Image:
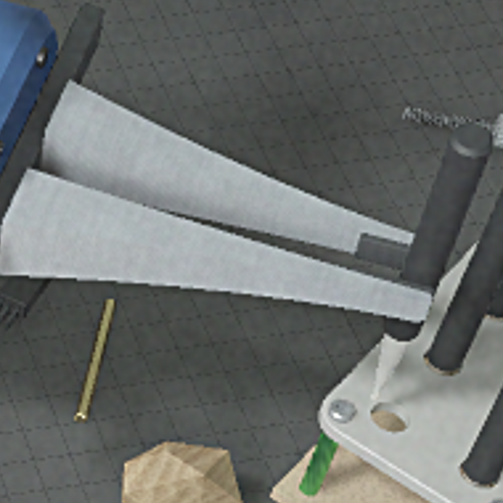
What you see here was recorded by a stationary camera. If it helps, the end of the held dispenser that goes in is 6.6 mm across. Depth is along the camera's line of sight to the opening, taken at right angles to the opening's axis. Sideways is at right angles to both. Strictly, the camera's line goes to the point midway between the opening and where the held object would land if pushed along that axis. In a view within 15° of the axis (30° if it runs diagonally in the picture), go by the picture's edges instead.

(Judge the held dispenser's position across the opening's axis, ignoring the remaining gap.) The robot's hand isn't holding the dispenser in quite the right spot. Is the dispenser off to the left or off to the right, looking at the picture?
It's off to the left.

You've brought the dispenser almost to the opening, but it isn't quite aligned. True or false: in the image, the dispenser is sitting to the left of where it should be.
True

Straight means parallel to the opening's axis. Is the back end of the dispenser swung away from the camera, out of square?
No

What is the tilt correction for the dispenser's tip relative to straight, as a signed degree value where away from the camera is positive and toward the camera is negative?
-9°

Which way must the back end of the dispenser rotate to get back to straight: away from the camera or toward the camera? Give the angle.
Away from the camera, 9°
